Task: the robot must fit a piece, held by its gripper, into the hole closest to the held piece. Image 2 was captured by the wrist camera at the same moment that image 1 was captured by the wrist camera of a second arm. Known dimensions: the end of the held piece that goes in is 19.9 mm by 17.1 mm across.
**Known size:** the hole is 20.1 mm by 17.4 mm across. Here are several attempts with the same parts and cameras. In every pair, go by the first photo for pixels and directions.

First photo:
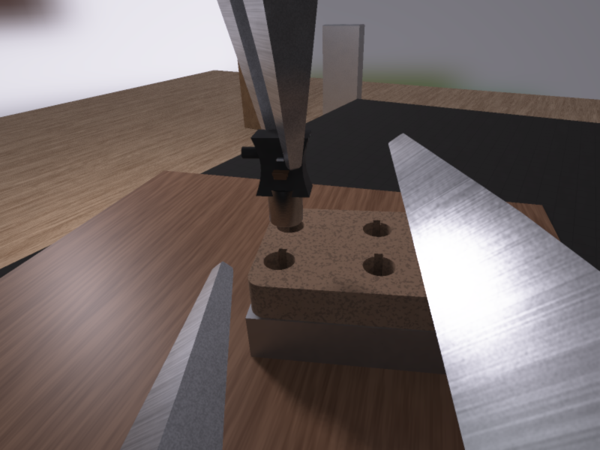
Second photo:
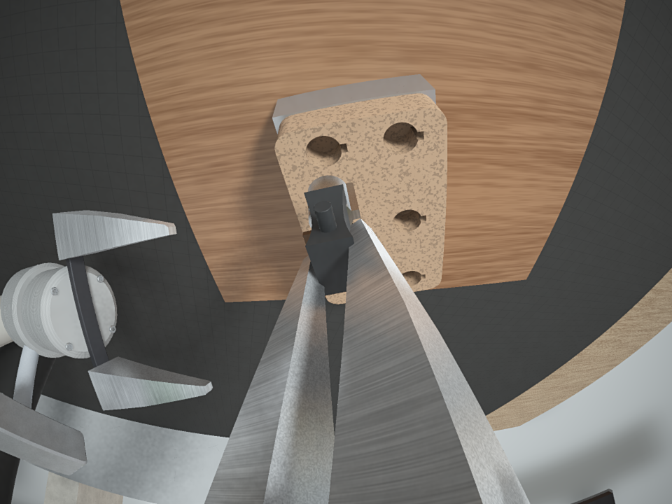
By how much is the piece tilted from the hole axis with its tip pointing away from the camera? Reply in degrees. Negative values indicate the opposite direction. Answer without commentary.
-2

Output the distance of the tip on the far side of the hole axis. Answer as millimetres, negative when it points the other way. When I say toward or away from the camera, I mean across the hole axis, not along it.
-1

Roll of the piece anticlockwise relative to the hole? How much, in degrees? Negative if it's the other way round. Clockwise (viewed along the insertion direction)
0

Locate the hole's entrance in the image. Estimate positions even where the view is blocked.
(279, 260)

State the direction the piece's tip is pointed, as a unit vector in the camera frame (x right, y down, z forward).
[0.03, 0.88, 0.47]

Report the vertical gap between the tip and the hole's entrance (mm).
26 mm

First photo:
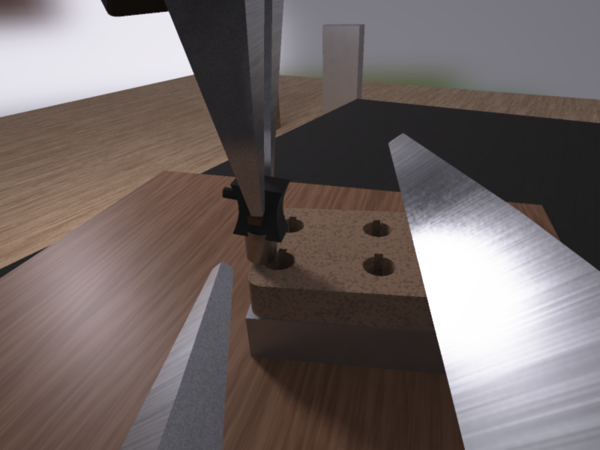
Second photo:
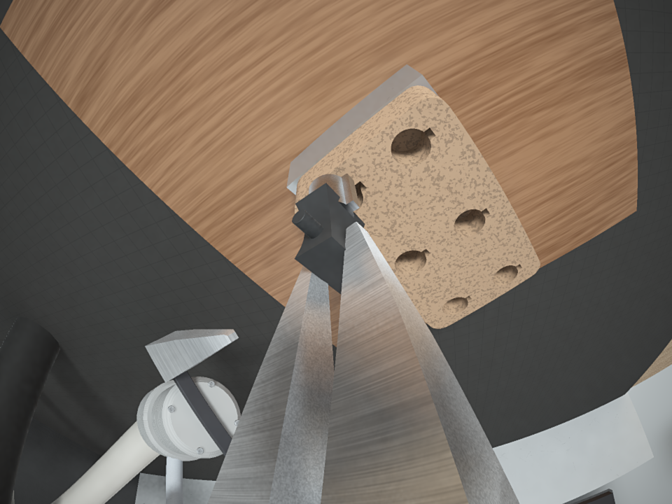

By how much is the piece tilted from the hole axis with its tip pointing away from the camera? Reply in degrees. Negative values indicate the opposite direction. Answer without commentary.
3

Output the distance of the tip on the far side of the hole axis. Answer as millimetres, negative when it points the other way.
2

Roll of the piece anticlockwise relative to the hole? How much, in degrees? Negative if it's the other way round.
-6

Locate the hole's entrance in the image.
(279, 260)

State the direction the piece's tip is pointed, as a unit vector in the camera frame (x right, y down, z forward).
[-0.05, 0.84, 0.55]

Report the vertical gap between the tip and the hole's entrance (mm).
3 mm
